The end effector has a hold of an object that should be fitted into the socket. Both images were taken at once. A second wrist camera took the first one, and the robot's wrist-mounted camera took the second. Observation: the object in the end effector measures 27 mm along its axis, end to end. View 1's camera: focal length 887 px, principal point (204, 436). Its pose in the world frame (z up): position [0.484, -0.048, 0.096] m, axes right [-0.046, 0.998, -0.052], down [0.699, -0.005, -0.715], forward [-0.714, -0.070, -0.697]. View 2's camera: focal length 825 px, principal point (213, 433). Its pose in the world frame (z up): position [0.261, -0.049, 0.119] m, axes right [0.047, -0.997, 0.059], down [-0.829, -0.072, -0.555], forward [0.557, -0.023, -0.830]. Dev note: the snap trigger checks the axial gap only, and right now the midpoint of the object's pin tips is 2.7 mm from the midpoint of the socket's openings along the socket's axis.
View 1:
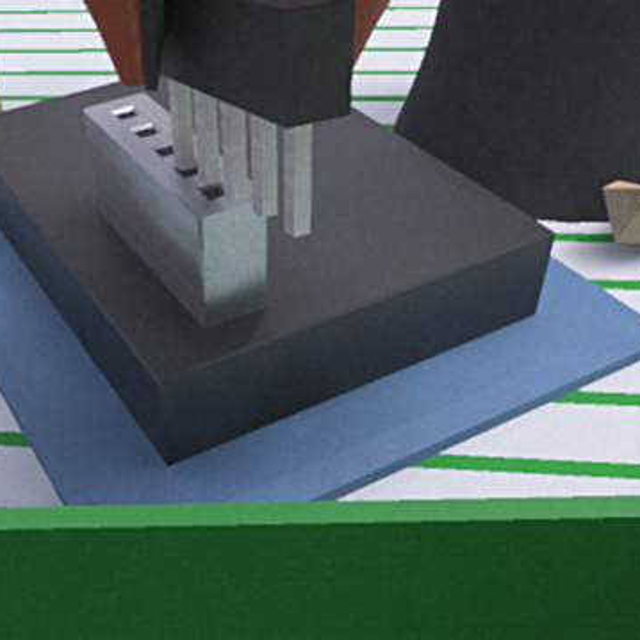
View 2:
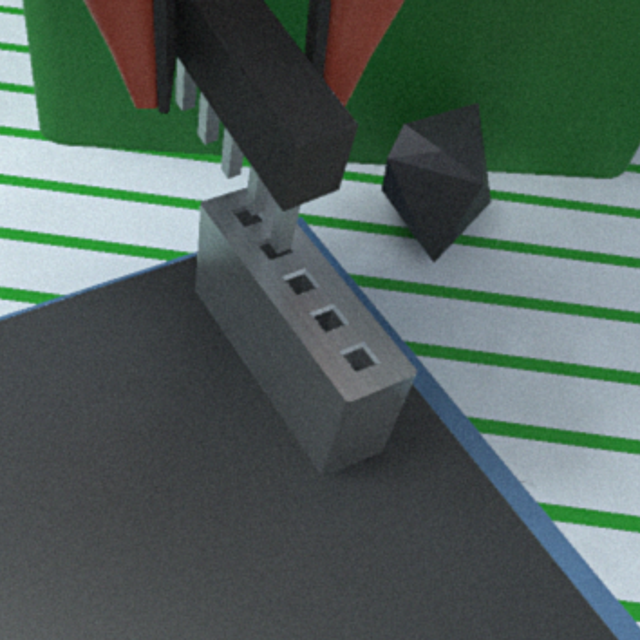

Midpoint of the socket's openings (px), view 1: (167, 149)
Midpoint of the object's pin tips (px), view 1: (235, 196)
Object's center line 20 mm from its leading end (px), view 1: (230, 45)
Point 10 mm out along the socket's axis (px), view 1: (162, 87)
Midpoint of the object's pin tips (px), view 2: (230, 171)
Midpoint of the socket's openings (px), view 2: (301, 281)
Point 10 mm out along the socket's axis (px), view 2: (311, 231)
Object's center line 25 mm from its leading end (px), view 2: (246, 40)
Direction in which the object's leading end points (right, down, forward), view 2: [-0.06, 0.41, 0.91]
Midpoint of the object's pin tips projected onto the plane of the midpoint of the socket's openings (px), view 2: (229, 185)
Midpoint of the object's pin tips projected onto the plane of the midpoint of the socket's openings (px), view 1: (236, 213)

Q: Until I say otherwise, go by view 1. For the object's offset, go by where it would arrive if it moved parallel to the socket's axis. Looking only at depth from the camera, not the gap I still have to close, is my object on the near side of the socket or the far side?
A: It's on the near side.

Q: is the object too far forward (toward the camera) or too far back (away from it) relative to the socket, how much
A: too far forward, 21.4 mm

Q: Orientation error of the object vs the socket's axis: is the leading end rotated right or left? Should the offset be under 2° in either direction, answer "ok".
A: ok

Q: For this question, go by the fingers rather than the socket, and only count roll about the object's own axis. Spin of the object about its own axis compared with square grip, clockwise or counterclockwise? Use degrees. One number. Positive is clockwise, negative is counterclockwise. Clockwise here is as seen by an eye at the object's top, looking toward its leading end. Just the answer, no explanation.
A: -30

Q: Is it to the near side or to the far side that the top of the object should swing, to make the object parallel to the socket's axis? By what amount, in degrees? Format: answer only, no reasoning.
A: Near side, 9°

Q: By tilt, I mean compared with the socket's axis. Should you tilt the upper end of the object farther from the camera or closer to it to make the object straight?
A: closer

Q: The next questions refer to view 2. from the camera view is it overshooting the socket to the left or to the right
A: to the left

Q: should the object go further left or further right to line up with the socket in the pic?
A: further right

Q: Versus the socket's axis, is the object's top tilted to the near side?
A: Yes
